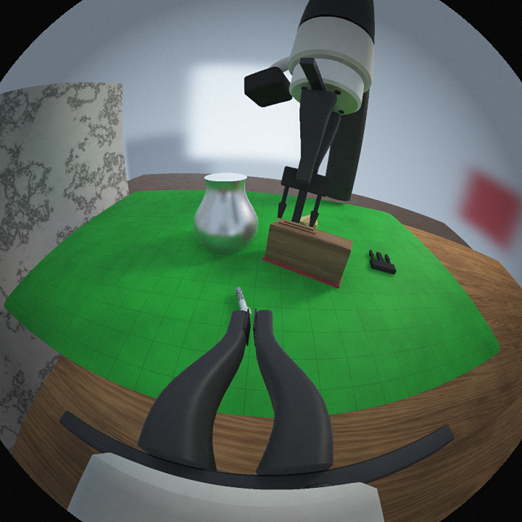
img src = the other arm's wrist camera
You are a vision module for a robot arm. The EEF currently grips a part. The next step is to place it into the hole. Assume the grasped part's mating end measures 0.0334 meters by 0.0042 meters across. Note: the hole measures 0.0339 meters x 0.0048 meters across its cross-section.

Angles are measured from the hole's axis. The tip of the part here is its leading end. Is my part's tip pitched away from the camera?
No.
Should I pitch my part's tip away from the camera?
Yes.
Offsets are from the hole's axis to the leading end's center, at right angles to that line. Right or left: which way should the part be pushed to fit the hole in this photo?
It should be pushed to the right.
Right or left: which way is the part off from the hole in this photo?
It's off to the left.
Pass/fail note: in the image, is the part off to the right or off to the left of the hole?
Off to the left
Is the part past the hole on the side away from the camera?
No
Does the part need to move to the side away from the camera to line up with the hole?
Yes
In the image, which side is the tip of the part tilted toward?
Left
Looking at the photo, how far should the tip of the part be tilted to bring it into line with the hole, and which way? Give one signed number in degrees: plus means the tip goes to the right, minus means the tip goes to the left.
3°
